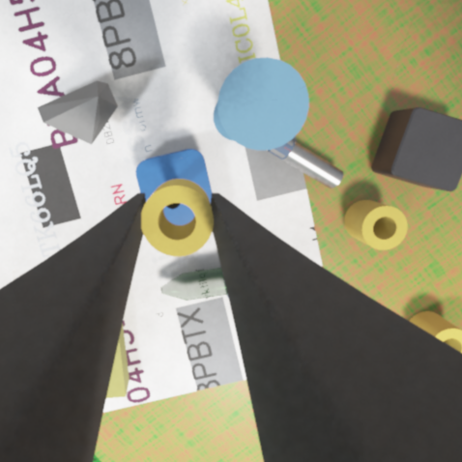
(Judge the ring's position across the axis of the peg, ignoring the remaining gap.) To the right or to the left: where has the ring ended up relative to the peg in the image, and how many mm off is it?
To the right, 3.5 mm
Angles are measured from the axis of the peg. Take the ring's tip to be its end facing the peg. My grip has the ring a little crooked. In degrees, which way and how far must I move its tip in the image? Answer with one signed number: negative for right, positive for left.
3°
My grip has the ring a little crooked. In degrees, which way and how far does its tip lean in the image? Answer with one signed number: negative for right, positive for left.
-3°
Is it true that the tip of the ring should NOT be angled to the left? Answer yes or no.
no
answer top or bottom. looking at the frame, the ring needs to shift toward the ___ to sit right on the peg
top
